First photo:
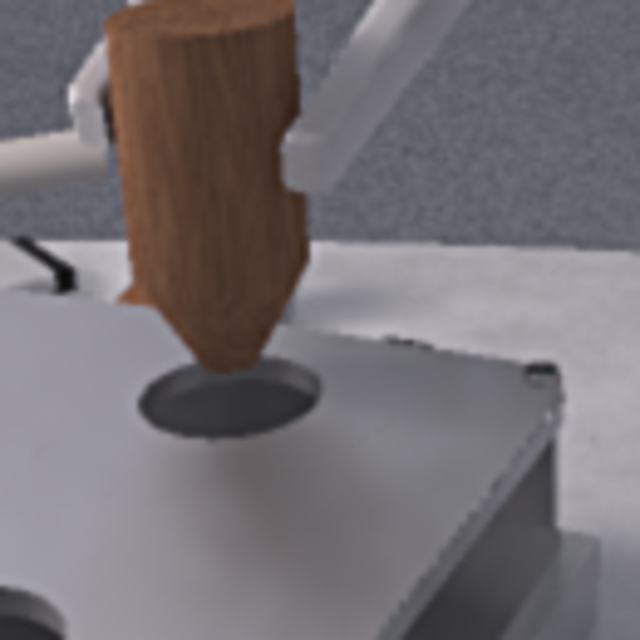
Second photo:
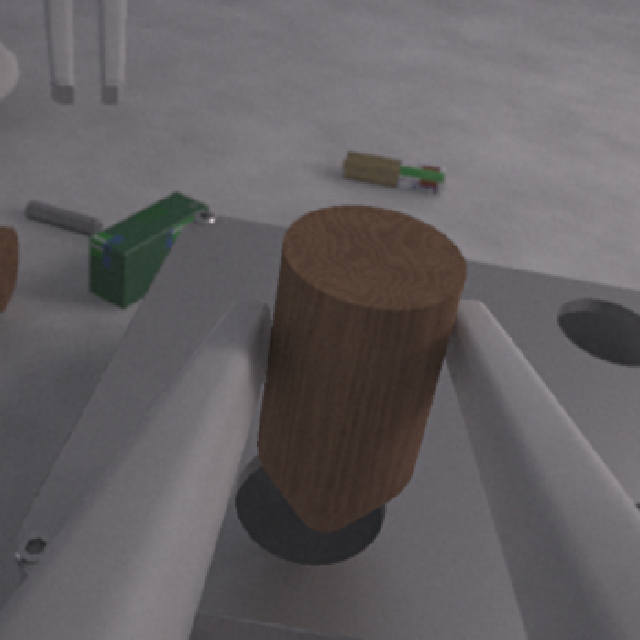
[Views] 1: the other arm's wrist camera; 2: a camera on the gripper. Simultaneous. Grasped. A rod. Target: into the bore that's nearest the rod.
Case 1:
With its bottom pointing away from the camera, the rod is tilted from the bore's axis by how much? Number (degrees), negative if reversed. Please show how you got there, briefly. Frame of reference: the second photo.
Bottom at [324, 510]
50 mm back along its center line: [364, 306]
If it were straight, that would be at [364, 306]
The difference has a component of 0.0 px nearer to the camera
At about 3.58 px/mm, that's 0.0 / 3.58 = 0.0 mm
Its rear end leans asin(0.0 / 50) = 0° that way
Answer: 0
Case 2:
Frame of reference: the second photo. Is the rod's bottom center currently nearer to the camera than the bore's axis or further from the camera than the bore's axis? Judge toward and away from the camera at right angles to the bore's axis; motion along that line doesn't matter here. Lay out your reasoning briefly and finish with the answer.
The second photo: bottom at [324, 510], bore at [311, 497]
The first photo: bottom at [229, 360], bore at [230, 395]
Let g be the gap along the axis, d the offset away from the second photo's camera, and s the offset to the right in the second photo
s ≈ 3.1 mm
In the second photo it looks -1.9 mm out along the axis: 0.65 g + 0.76 d - 0.01 s = -1.9
In the first photo it looks 5.9 mm out along the axis: 0.9 g - 0.37 d + 0.24 s = 5.9
Solving: g = 3.5 mm, d = -5.4 mm
Answer: nearer
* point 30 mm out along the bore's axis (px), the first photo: [214, 228]
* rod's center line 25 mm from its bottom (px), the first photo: [216, 223]
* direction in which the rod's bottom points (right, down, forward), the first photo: [0.01, 0.79, 0.61]
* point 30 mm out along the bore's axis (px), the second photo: [331, 387]
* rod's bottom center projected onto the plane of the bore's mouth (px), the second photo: [321, 522]
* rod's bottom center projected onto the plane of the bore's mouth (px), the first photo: [231, 378]
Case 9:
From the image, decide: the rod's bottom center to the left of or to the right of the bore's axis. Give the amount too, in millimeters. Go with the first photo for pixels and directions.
0.4 mm right
